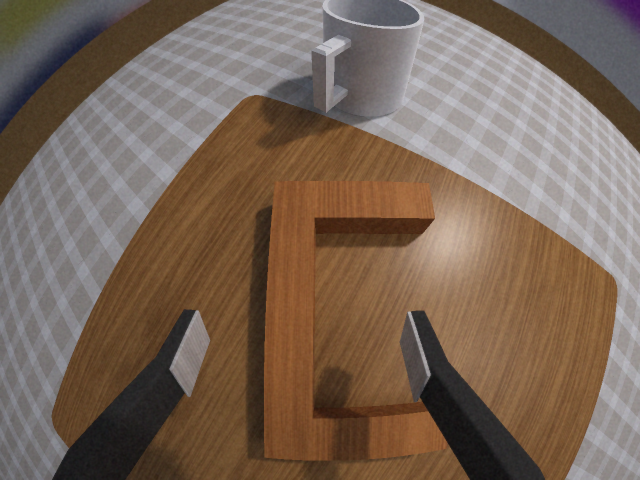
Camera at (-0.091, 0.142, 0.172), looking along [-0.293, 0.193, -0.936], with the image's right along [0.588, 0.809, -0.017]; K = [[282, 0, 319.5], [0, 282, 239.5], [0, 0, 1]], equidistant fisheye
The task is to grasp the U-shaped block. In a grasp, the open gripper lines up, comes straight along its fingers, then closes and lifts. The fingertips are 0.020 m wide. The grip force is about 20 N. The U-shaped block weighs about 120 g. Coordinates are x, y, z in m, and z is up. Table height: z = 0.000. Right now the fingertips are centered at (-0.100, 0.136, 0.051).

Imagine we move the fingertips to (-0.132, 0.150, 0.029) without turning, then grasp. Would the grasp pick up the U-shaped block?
Yes
